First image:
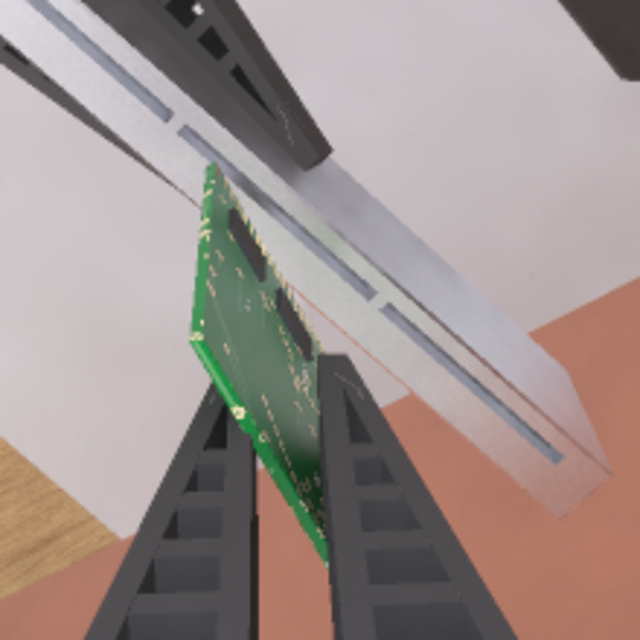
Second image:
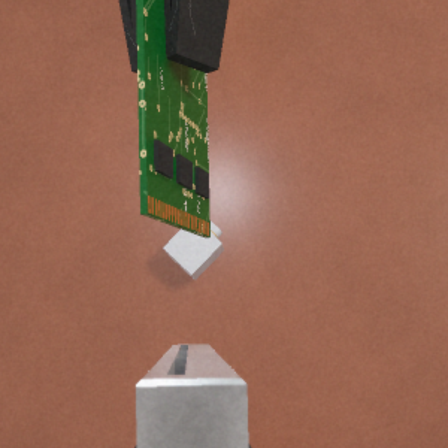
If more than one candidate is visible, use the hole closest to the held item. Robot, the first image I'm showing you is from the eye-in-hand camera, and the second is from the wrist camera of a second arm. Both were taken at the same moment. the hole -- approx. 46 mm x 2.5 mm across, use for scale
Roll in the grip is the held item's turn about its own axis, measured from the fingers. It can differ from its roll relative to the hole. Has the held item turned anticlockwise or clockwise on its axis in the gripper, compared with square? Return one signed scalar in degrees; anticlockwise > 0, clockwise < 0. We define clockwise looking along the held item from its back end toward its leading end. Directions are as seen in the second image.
26
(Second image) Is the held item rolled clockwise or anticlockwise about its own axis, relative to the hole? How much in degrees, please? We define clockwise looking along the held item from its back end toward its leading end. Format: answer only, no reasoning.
clockwise, 19°
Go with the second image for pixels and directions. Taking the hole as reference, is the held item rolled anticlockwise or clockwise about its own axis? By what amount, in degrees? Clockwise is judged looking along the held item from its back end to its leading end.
clockwise, 19°
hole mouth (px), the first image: (279, 214)
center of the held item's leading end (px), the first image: (282, 286)
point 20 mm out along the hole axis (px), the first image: (282, 261)
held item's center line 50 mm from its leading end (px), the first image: (292, 465)
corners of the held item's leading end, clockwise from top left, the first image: (207, 167), (216, 162), (353, 399), (344, 403)
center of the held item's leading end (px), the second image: (179, 227)
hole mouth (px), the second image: (182, 353)
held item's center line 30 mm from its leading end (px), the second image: (177, 103)
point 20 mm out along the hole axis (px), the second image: (180, 269)
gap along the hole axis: 30 mm
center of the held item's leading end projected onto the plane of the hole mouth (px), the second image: (182, 353)
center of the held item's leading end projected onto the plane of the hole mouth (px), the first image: (278, 213)
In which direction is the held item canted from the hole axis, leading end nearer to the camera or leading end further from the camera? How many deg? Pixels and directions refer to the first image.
0°
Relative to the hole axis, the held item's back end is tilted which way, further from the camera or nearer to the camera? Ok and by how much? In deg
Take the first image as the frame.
0°
